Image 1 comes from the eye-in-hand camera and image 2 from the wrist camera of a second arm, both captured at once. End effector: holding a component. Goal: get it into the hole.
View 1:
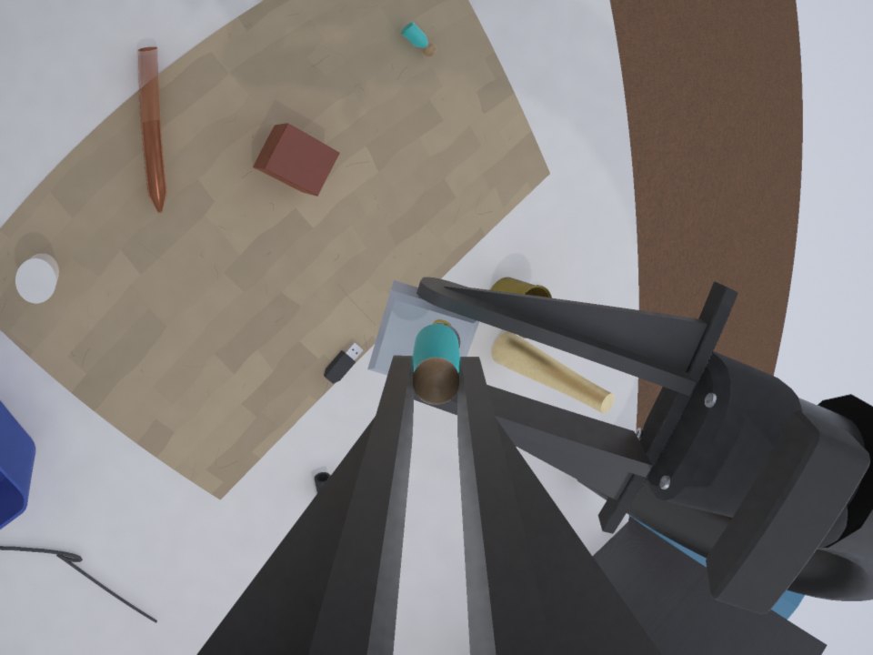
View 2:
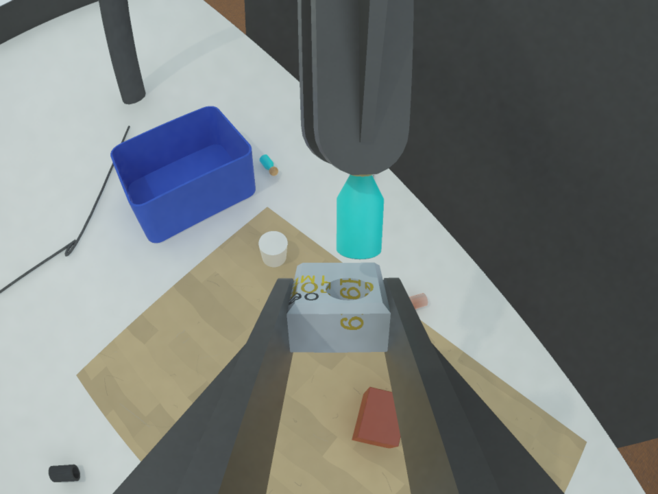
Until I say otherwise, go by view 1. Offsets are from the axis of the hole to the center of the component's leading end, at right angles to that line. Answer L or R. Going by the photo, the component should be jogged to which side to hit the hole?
R

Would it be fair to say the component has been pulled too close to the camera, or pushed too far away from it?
pulled

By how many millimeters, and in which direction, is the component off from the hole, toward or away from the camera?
4 mm toward the camera
